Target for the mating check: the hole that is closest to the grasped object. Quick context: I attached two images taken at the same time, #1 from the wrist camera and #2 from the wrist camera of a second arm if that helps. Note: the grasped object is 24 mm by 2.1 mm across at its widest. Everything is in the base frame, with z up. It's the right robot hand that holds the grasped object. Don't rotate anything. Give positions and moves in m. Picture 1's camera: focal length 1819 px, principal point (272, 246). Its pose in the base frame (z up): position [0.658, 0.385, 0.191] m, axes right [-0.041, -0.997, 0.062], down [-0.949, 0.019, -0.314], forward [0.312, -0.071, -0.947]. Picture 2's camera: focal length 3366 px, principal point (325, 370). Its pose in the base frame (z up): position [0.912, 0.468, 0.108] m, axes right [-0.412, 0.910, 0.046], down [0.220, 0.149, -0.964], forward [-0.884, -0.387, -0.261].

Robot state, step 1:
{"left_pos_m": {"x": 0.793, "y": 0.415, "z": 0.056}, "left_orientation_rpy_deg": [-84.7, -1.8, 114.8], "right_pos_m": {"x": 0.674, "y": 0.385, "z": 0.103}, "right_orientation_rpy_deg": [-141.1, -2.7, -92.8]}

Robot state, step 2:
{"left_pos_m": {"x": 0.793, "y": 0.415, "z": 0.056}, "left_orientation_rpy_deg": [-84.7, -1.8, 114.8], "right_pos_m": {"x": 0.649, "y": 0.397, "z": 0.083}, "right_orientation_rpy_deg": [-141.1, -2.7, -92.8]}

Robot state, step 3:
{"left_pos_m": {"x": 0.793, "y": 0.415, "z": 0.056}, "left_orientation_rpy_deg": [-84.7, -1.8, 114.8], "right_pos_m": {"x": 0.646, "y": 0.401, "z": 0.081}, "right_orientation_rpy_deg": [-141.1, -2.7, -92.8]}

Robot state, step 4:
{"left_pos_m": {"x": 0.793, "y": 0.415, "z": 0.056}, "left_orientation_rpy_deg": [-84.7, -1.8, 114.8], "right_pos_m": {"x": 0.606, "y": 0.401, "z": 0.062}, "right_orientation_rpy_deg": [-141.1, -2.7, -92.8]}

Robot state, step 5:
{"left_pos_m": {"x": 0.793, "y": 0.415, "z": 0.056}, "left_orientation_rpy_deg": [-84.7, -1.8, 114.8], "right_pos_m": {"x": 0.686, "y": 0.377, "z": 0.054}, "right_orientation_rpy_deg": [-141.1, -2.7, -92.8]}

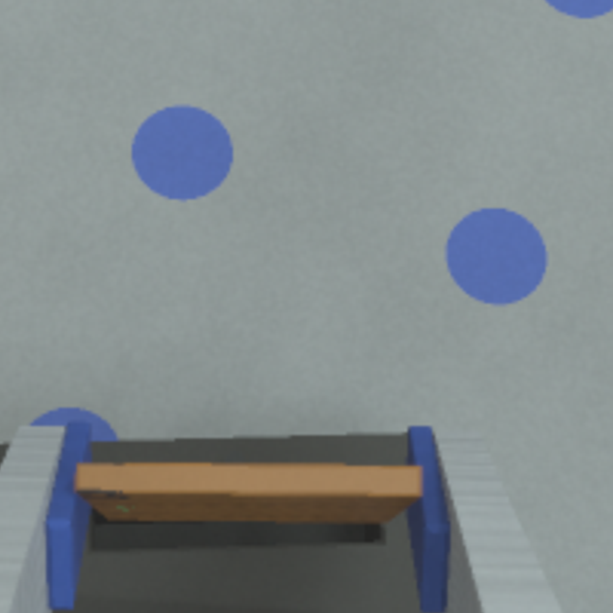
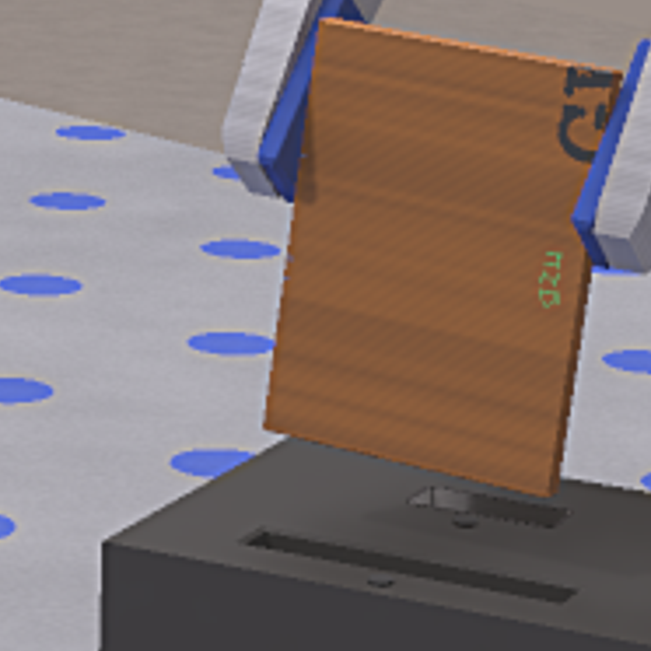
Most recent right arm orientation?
[-141.1, -2.7, -92.8]

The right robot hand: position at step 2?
{"x": 0.649, "y": 0.397, "z": 0.083}

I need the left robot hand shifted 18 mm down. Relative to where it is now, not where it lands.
{"x": 0.000, "y": 0.000, "z": -0.018}
